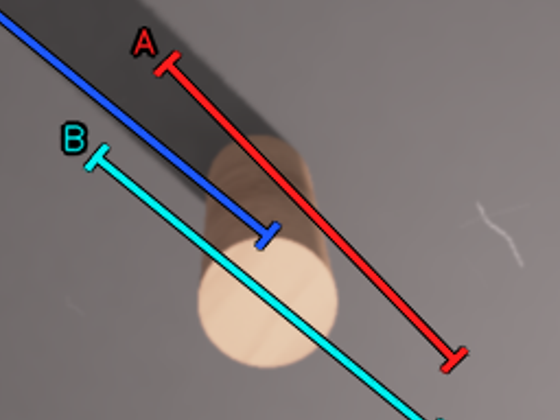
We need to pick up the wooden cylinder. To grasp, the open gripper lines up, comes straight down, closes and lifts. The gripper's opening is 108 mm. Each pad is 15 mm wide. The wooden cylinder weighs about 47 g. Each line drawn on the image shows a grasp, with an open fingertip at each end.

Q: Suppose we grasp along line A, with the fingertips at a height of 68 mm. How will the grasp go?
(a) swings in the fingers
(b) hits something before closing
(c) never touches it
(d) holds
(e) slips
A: e
